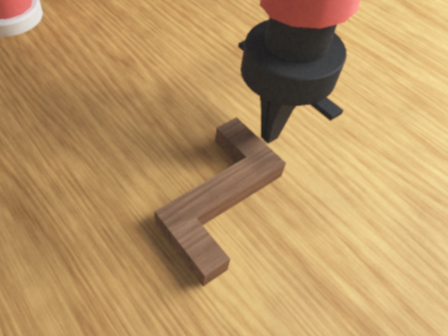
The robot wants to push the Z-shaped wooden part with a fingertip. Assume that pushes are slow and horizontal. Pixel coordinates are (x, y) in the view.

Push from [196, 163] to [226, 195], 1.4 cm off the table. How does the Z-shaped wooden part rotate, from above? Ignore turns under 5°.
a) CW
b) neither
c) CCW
b
